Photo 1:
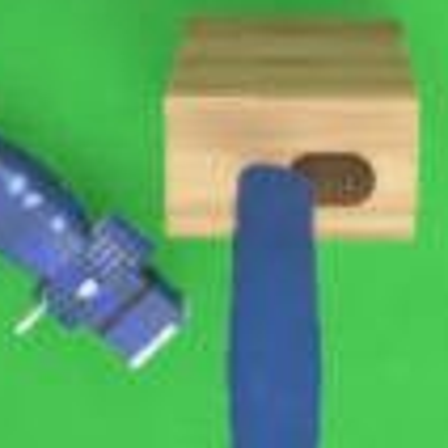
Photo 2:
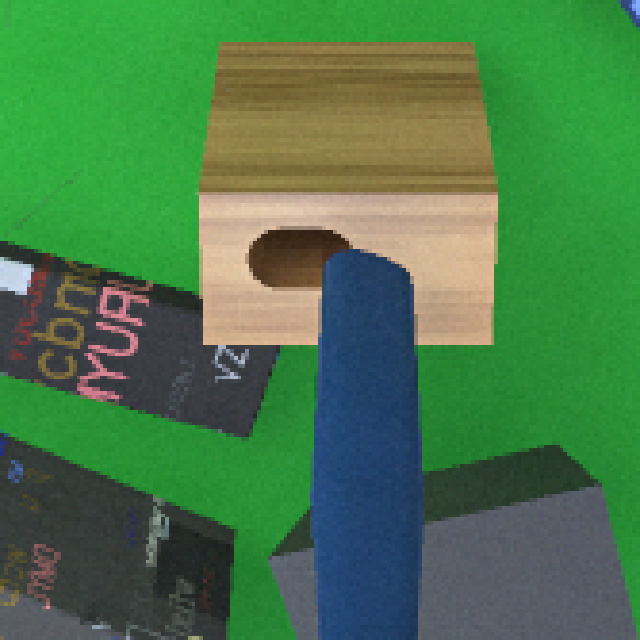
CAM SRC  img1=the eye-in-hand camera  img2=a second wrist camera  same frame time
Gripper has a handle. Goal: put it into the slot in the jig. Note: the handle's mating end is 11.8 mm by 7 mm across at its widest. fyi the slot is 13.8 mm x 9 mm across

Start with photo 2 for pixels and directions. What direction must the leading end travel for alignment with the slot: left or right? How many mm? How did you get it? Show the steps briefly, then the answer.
Leading end at x=367, y=267, slot at x=301, y=259
Gap along the axis ≈ 0.9 mm
Pushed straight in, it lands at x=367, y=263
Its miss has a component of 66.5 px right
Scale that way ≈ 7.79 px/mm
Offset = 66.5 / 7.79 = 8.5 mm
Answer: 8.5 mm left

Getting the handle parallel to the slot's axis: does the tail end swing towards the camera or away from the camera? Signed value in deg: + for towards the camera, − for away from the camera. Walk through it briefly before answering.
If it were straight, the handle would be seen about 29° from end-on
It's seen about 25° from end-on
Its tail end leans 29 - 25 = 4° towards the camera, so its leading end points away from the camera
Answer: -4

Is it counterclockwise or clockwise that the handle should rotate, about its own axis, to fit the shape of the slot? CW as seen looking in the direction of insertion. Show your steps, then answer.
Across its leading end, its midline runs from x=342, y=259 to x=393, y=275
Matched to the slot, that would run from x=340, y=267 to x=395, y=267
So it's rolled about 19° clockwise
Answer: Counterclockwise
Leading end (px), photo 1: x=274, y=177
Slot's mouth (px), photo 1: x=331, y=179
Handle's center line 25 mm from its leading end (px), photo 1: x=274, y=253
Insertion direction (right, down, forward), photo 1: [0.01, -0.31, 0.95]
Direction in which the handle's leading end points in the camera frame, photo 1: [0.00, -0.38, 0.93]
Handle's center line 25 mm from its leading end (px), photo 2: x=367, y=358
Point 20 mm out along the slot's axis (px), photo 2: x=298, y=341
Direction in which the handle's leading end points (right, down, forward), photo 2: [0.00, -0.38, 0.93]
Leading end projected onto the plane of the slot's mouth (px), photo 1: x=274, y=175

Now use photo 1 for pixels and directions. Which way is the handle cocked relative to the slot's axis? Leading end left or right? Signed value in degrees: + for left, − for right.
1

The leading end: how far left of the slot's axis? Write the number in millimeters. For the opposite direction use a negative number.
8.5

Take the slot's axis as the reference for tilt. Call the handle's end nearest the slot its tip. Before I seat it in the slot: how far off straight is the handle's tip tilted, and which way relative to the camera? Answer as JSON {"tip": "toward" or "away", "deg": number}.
{"tip": "toward", "deg": 4}

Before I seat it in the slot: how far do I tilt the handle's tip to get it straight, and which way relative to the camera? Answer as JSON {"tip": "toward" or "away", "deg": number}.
{"tip": "away", "deg": 4}
